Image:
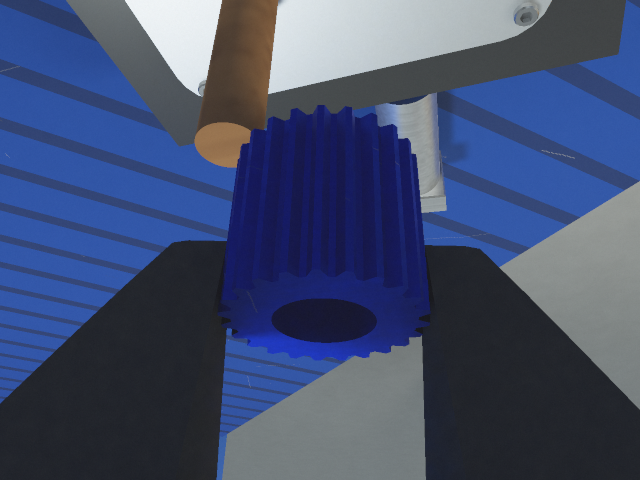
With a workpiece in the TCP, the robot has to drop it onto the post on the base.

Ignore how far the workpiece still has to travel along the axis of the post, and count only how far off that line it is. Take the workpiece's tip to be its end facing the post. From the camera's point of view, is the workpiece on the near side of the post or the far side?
The near side.
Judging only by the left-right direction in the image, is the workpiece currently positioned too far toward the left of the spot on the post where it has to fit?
No
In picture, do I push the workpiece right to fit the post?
No
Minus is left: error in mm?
14.7 mm
